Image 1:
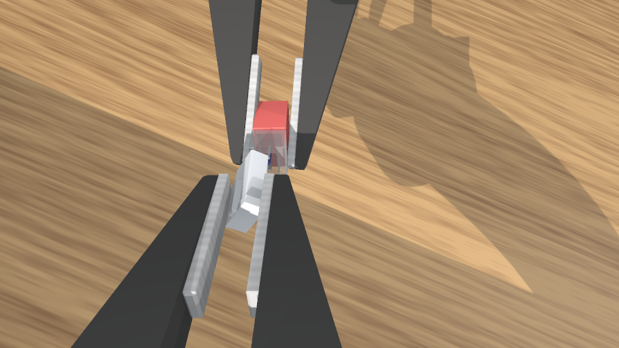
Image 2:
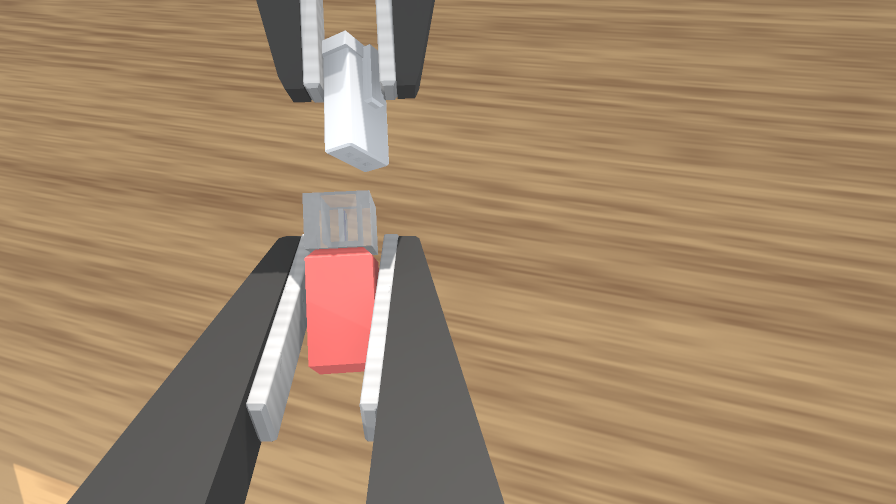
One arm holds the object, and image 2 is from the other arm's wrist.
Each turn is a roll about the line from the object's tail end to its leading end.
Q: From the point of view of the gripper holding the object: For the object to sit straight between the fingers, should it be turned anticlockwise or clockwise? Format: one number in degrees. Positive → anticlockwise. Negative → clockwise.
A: 32

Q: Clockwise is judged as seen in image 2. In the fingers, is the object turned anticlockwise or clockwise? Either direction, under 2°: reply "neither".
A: Anticlockwise

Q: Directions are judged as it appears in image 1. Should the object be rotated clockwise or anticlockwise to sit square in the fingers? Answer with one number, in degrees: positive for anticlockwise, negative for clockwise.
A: 32
